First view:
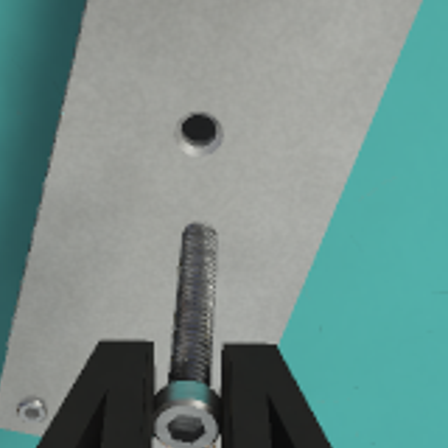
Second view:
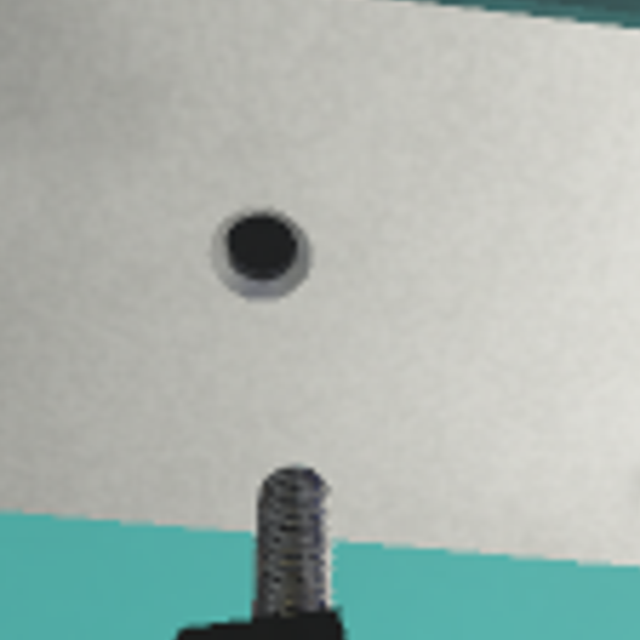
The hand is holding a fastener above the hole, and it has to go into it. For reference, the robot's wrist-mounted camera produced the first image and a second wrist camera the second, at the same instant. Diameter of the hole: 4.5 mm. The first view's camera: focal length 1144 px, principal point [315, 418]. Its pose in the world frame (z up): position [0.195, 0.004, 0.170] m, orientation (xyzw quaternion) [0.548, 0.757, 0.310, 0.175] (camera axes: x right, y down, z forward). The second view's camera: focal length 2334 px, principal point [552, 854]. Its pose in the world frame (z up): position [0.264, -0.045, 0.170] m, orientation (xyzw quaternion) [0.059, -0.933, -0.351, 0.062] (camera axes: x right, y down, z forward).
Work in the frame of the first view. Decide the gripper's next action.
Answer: Swing the fastener's back end 2 degrees right, pivoting on its tip. Move the fastener 2.3 mm away from the camera. Then slide it straight in.
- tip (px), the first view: [199, 236]
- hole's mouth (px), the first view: [198, 134]
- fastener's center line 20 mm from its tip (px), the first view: [191, 351]
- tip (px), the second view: [295, 496]
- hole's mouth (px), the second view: [260, 255]
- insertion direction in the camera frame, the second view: [-0.07, -0.66, 0.75]
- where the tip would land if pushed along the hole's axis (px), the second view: [298, 251]
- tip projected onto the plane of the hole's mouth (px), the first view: [199, 117]
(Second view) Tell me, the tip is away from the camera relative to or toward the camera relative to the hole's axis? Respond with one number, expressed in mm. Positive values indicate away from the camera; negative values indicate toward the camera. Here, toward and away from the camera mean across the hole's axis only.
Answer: -0.4
